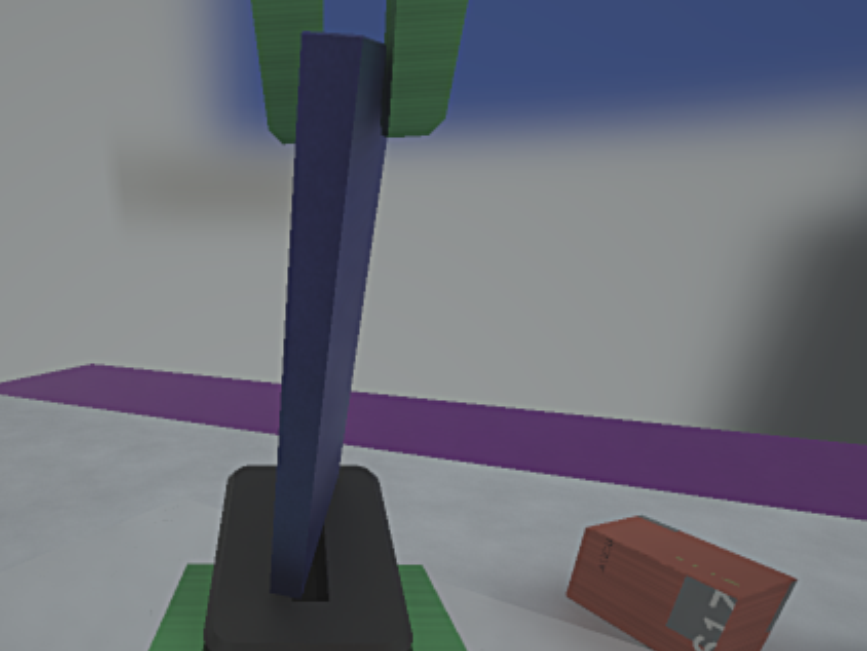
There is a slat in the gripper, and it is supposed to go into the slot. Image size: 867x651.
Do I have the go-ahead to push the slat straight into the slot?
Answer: Not yet. Swing the slat's back end 3 degrees to the left, pivoting on its tip. Roll it 13 degrees anticlockwise, as seen from its back end. Then push it straight in.

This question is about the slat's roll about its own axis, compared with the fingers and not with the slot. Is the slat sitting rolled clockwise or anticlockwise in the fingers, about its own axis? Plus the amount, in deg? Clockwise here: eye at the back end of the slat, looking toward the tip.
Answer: clockwise, 13 degrees
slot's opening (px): (308, 527)
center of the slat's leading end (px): (308, 526)
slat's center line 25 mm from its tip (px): (319, 426)
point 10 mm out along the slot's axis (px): (309, 490)
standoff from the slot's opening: 0.4 mm
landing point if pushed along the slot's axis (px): (308, 527)
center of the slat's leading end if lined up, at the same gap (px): (308, 525)
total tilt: 4 degrees
